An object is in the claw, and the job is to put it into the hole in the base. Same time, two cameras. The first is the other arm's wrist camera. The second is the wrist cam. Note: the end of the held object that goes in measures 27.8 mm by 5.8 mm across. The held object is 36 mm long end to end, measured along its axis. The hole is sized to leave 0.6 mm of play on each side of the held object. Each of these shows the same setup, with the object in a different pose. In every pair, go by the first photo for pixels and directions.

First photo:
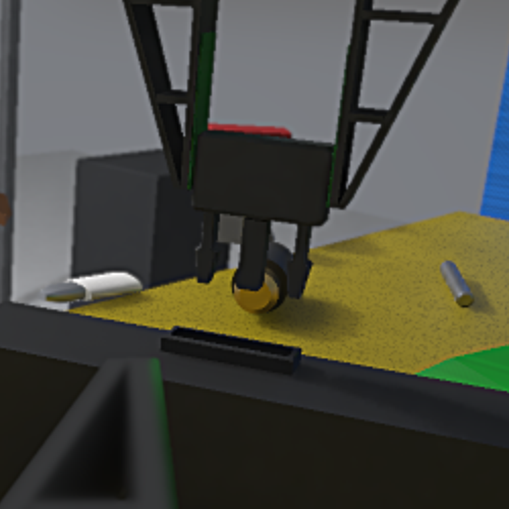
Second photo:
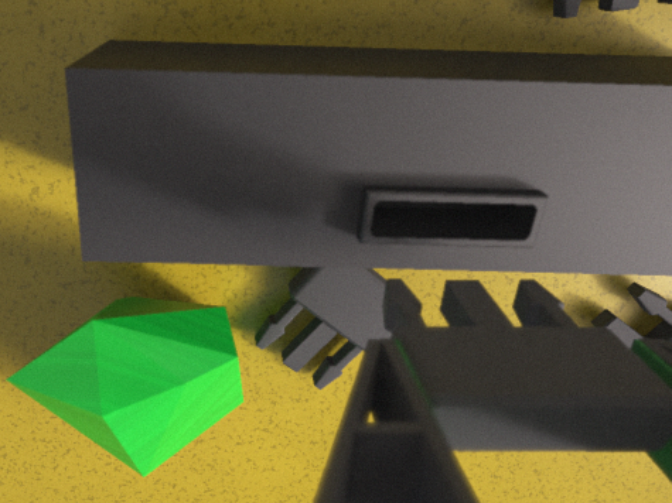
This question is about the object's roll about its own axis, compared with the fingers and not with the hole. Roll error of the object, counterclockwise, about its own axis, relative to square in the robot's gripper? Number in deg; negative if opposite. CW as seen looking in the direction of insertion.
0
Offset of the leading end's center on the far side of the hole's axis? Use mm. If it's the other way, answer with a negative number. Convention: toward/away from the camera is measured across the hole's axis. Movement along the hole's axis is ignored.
8.5
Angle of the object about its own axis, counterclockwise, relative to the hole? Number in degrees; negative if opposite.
2
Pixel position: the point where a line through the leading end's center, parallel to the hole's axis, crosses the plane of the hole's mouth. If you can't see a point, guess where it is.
(244, 331)

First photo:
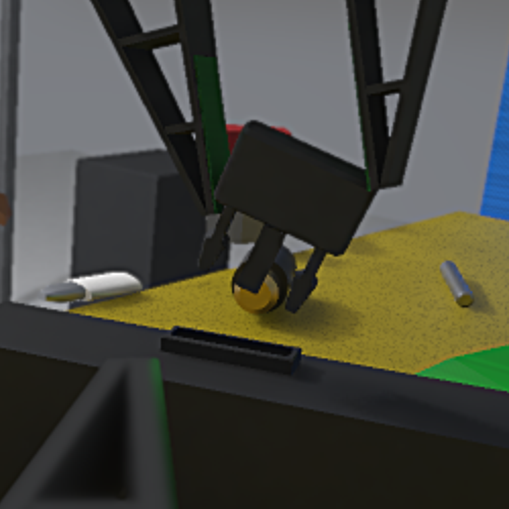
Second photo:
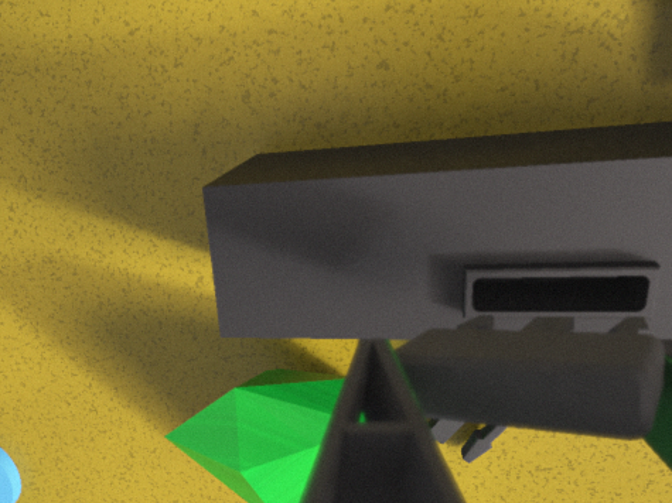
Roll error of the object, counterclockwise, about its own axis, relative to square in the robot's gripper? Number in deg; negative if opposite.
8
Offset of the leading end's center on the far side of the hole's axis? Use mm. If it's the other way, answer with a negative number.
1.3
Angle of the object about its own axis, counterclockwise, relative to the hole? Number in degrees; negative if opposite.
5
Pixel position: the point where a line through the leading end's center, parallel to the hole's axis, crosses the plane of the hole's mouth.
(242, 340)

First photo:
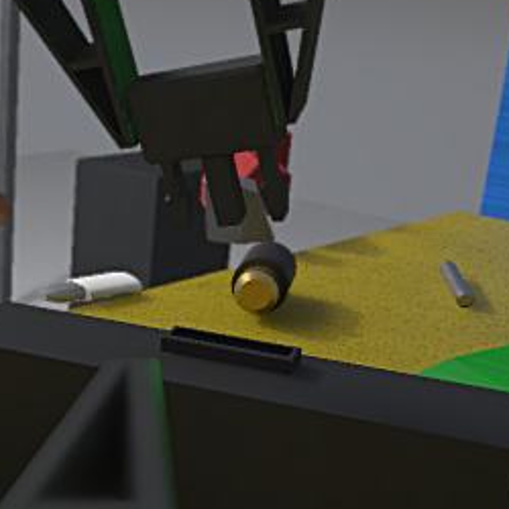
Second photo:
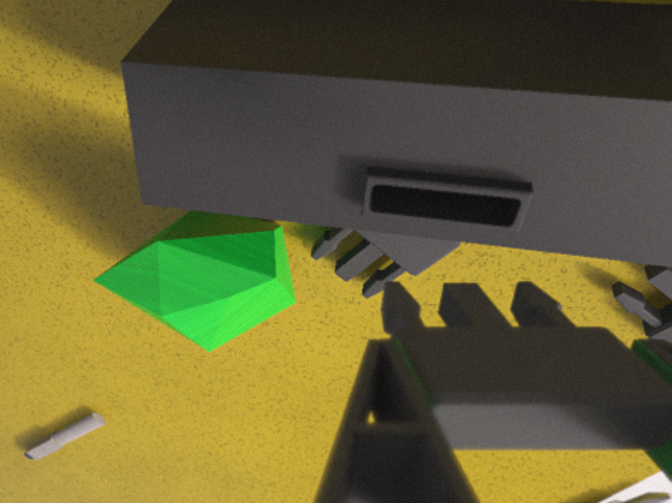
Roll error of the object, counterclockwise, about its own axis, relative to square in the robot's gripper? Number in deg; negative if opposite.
0
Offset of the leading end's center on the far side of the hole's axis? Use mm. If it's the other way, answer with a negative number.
-0.9
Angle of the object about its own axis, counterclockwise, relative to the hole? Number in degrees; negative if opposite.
0
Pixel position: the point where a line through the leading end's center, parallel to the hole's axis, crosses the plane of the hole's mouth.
(220, 341)

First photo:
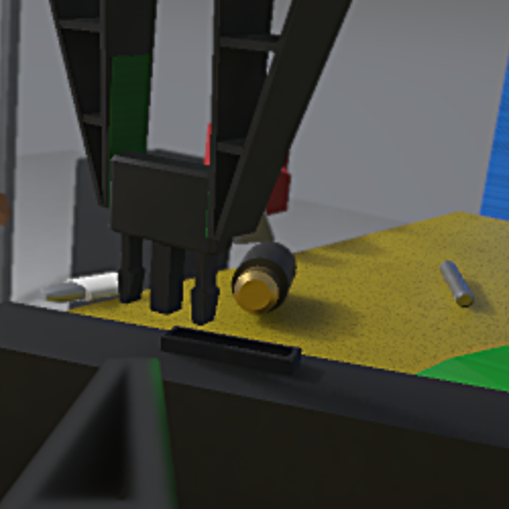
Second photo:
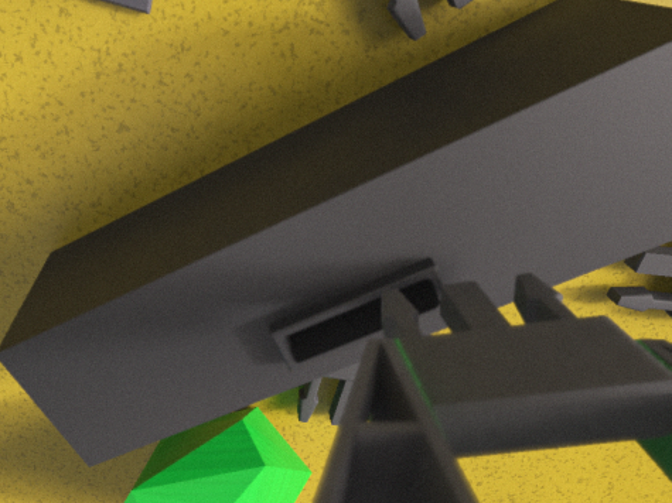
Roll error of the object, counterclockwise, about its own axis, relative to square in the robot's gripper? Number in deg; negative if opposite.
8
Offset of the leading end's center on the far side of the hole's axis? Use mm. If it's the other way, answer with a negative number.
3.8
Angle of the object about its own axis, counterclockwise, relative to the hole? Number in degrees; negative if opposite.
-19
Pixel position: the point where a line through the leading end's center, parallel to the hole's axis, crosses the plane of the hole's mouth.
(164, 330)
